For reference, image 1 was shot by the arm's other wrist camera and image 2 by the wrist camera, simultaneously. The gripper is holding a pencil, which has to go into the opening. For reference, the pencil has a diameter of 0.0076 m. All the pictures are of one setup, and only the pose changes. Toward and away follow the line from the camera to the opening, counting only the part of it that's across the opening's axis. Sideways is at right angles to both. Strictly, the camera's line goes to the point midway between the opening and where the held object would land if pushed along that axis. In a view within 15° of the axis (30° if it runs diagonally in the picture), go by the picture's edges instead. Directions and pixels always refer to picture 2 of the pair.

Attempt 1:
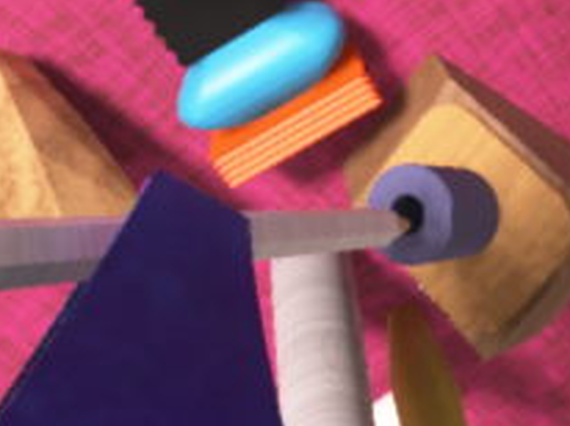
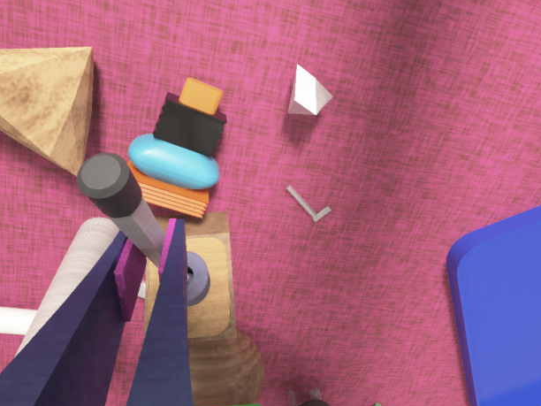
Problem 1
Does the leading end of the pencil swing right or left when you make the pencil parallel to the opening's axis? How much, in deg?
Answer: 0 degrees

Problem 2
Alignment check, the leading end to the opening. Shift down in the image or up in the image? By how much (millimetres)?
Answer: Up, 2.7 mm

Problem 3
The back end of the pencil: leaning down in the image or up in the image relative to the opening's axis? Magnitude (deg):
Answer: 0 degrees

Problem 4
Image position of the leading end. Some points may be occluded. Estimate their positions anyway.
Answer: [182, 281]

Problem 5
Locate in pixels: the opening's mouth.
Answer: [183, 275]

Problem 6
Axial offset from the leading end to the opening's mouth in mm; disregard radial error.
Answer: 1.4 mm

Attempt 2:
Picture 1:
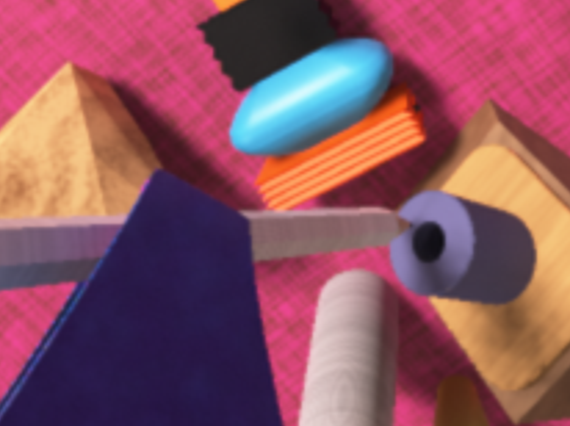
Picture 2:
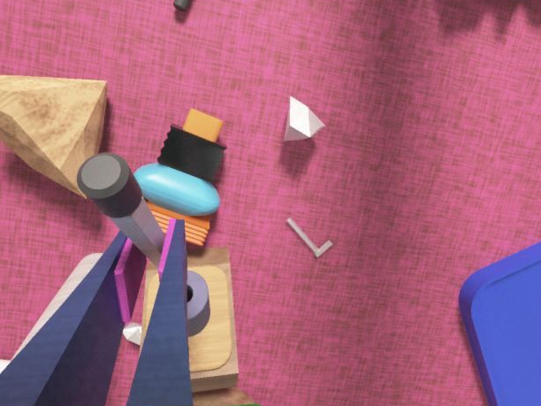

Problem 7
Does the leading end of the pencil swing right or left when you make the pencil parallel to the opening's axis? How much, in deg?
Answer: Left, 4 degrees

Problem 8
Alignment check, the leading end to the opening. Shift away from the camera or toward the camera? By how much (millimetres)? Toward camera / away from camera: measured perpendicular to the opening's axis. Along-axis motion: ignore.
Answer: Toward, 4.7 mm

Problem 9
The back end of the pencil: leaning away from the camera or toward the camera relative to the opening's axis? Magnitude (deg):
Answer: Toward, 13 degrees

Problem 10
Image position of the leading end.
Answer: [182, 281]

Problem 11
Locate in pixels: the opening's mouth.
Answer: [183, 294]

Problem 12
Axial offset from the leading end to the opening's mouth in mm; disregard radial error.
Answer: 1.7 mm

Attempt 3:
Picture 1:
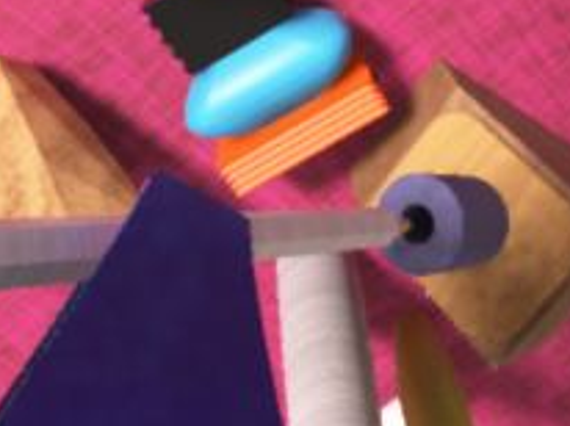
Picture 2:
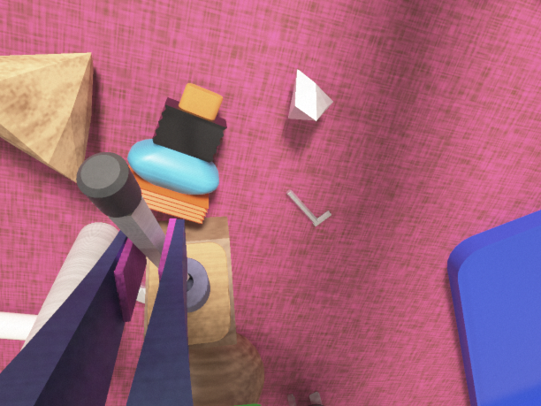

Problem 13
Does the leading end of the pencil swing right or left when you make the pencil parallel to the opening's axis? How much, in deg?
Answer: 0 degrees

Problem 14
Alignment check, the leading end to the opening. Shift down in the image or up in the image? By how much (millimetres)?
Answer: 0.0 mm

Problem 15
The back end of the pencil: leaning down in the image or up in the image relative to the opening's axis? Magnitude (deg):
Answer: 0 degrees

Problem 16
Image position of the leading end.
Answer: [183, 281]

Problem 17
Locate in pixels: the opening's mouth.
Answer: [183, 282]

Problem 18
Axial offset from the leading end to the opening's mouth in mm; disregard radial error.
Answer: 2.0 mm
